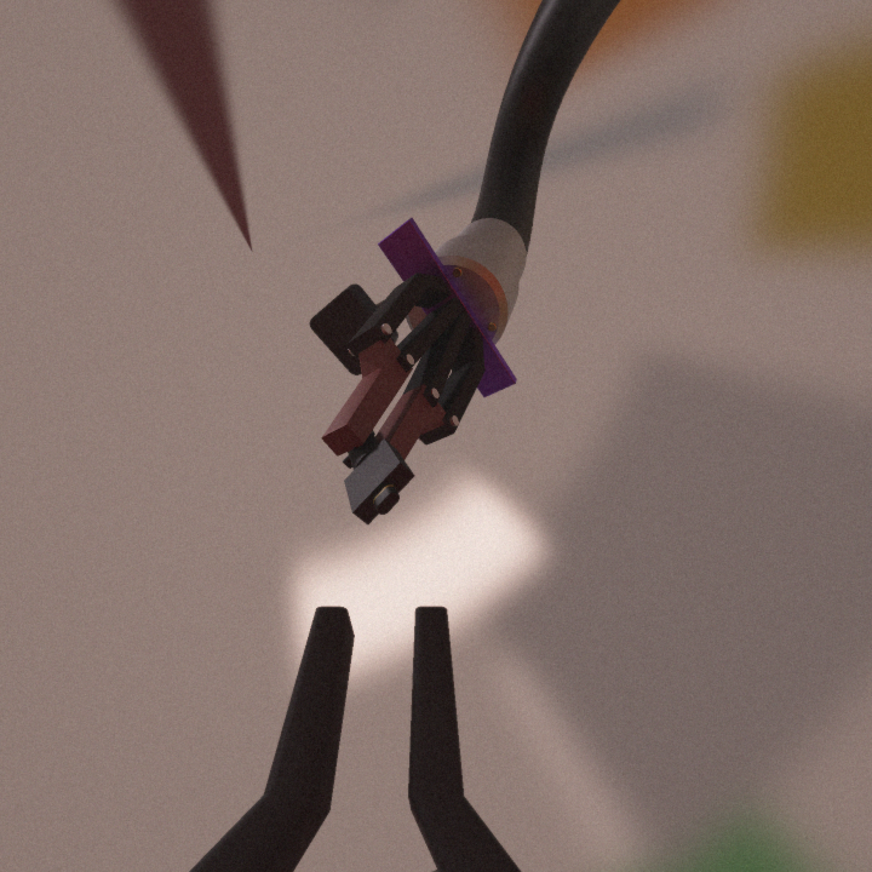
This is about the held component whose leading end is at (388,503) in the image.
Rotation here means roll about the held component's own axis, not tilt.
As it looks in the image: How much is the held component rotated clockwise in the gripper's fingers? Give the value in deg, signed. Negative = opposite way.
-8.0
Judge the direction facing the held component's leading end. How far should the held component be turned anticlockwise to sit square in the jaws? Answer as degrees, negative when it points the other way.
-8.0
